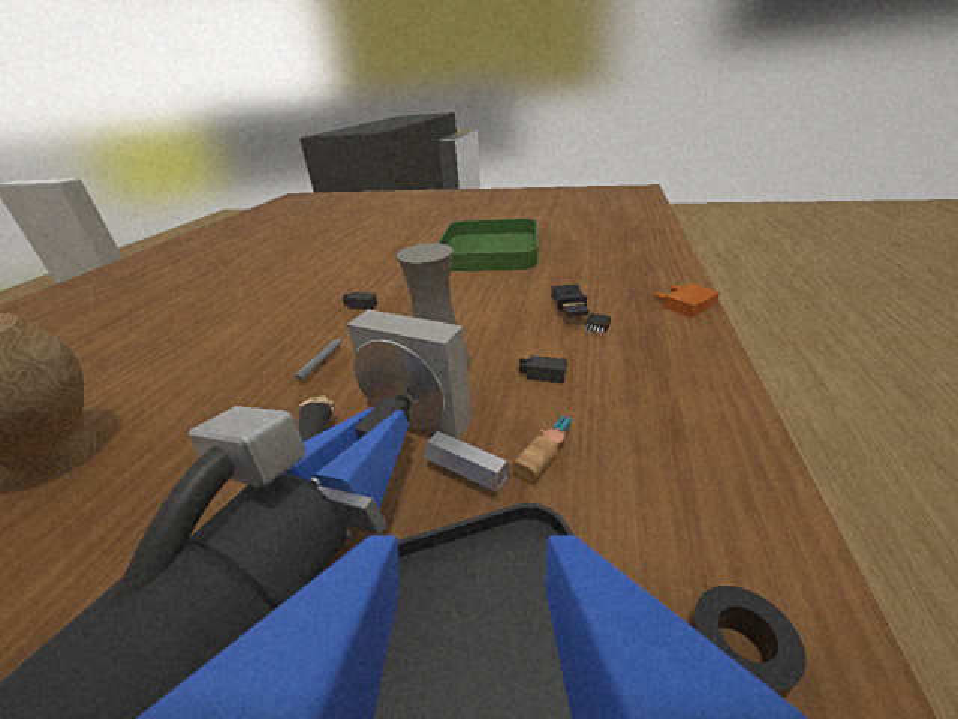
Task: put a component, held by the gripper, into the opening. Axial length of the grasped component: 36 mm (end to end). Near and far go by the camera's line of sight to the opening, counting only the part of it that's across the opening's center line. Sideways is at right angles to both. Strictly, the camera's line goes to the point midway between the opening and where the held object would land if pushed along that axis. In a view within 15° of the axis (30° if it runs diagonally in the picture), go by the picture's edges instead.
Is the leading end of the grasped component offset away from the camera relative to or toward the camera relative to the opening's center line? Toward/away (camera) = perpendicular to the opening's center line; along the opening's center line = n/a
Away
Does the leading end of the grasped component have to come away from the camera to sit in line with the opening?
No
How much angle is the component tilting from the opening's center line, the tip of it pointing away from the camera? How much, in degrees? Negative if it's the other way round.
0
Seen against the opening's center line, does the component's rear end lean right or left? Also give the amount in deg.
0°
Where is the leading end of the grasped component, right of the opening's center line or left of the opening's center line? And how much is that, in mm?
0 mm
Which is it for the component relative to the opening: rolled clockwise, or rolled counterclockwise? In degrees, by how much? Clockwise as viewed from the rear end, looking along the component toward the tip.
Can't tell exactly from this view: somewhere between 18° clockwise and 11° counterclockwise. I'd look again from closer, or from another side.
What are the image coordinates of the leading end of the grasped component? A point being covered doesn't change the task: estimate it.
(403, 402)
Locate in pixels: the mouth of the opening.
(412, 393)
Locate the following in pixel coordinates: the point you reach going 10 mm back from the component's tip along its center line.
(394, 411)
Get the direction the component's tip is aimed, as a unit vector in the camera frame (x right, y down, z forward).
[0.44, -0.52, 0.73]
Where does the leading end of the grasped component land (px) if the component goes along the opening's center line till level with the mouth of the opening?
(410, 395)
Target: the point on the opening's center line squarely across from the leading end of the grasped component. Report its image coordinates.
(405, 400)
